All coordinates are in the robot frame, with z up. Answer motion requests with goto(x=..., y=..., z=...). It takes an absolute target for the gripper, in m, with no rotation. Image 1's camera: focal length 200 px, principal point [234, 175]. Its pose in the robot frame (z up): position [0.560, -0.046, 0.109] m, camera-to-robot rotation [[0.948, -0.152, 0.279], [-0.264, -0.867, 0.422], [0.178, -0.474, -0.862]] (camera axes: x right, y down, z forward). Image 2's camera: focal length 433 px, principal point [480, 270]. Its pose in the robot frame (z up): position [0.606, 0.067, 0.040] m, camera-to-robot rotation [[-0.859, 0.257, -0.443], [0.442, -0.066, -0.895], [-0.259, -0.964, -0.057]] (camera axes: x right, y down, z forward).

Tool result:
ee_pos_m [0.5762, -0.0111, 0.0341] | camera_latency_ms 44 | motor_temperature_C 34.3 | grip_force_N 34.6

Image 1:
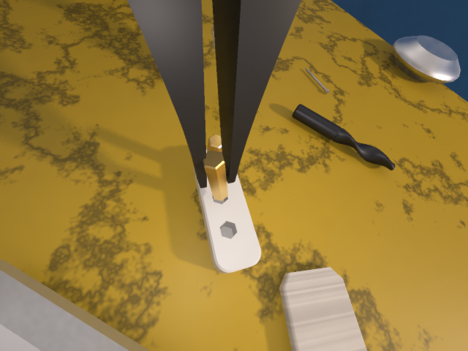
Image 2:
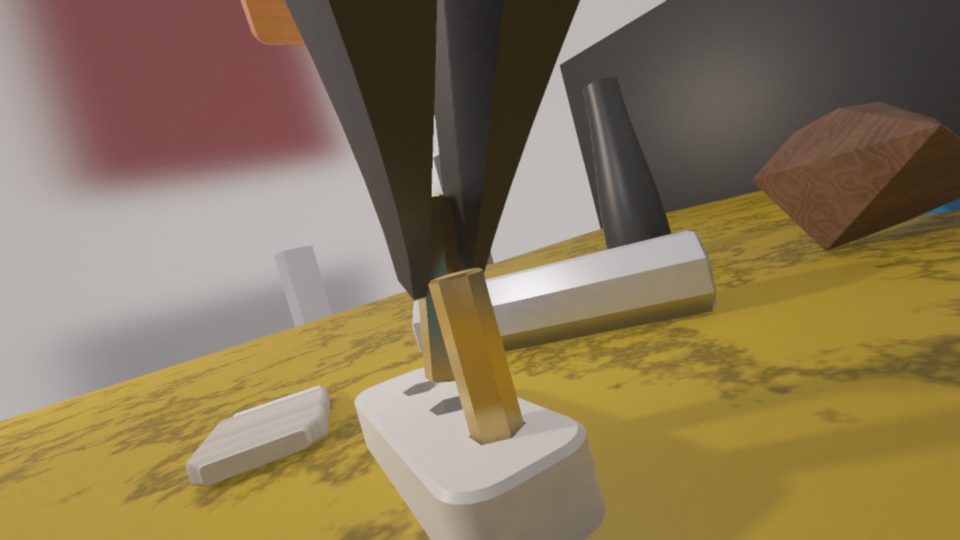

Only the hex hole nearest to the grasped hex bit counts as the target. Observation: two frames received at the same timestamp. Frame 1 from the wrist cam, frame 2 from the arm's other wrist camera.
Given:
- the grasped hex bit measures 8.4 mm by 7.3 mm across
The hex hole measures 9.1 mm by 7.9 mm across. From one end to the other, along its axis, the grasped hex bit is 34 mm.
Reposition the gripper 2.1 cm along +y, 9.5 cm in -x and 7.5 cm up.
goto(x=0.4812, y=0.0099, z=0.1091)

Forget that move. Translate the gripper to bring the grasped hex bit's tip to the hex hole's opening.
goto(x=0.5768, y=-0.0106, z=0.0292)

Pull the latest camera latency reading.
44 ms
